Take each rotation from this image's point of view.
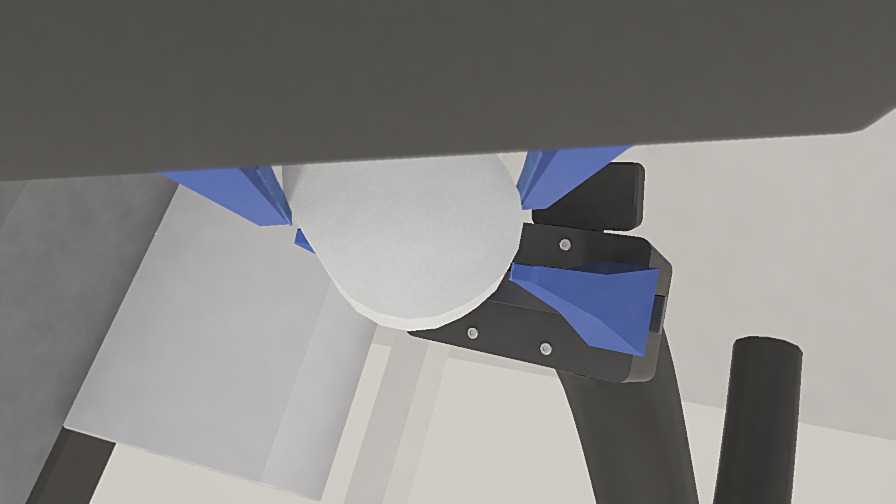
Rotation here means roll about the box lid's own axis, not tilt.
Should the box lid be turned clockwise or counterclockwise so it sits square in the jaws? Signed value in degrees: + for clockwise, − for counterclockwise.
29

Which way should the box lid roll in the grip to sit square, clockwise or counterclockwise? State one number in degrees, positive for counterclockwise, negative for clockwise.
-29
